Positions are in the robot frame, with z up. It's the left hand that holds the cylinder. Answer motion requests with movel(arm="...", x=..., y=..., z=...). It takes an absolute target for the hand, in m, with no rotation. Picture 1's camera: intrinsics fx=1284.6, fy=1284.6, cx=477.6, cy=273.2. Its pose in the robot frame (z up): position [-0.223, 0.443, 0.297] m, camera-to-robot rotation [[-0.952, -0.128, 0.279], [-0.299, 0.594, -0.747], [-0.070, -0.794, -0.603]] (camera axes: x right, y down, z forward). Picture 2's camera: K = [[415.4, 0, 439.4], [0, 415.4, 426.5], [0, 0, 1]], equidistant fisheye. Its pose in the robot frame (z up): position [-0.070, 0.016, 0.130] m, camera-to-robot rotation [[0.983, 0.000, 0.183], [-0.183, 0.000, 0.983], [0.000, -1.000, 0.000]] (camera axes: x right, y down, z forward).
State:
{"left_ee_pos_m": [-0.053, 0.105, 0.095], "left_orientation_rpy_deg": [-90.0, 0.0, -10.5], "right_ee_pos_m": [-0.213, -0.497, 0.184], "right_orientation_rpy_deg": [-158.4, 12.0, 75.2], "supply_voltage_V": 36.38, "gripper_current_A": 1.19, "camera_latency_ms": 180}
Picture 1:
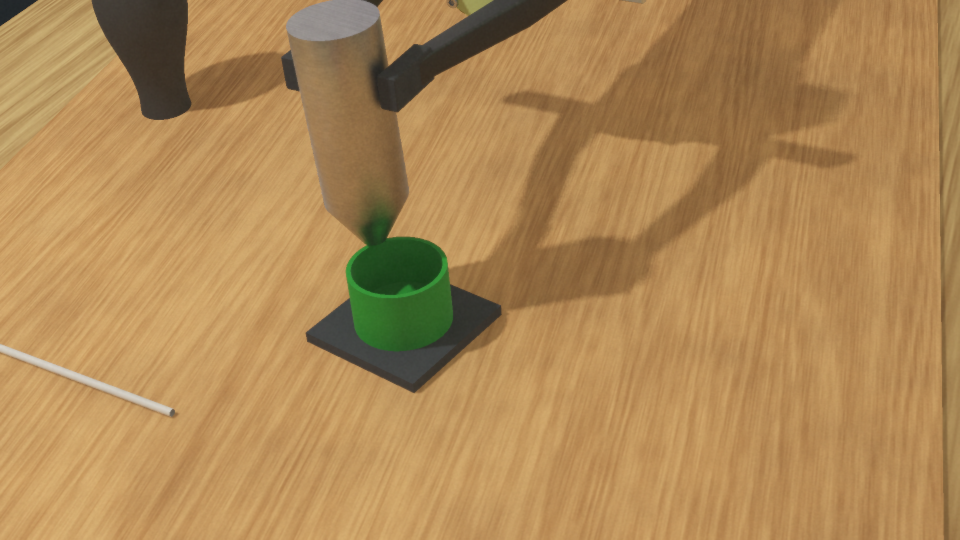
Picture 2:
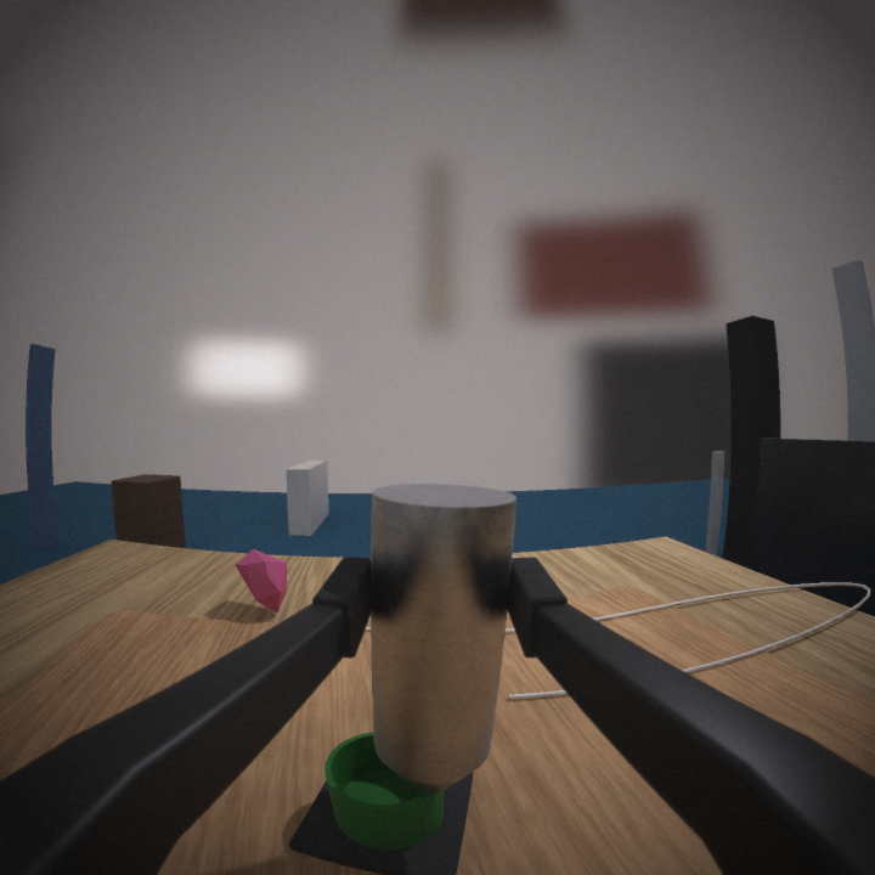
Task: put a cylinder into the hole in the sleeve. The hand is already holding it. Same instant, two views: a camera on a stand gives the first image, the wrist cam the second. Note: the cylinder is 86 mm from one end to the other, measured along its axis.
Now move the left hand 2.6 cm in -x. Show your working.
Now at [-0.053, 0.105, 0.095]
Move by [-0.026, 0.000, 0.000]
x: -0.053 - 0.026 = -0.079
y: 0.105 + 0.000 = 0.105
z: 0.095 + 0.000 = 0.095
So: movel(arm="left", x=-0.079, y=0.105, z=0.095)
